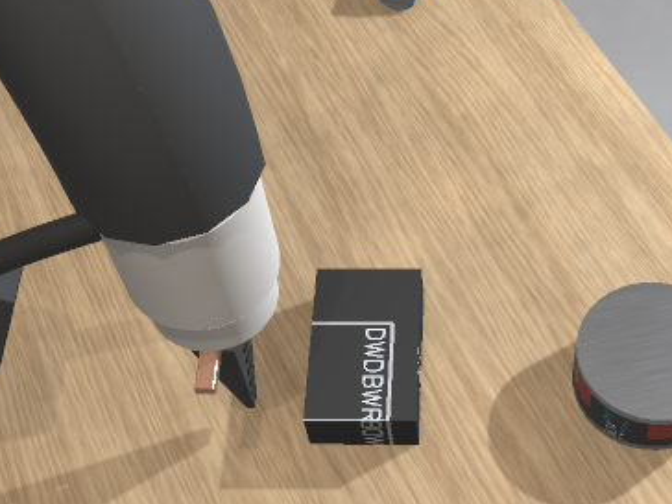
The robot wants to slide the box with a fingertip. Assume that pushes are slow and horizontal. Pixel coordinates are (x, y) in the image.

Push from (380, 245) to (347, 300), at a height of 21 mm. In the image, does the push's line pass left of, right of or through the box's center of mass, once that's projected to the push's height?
Left of it

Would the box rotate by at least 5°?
Yes
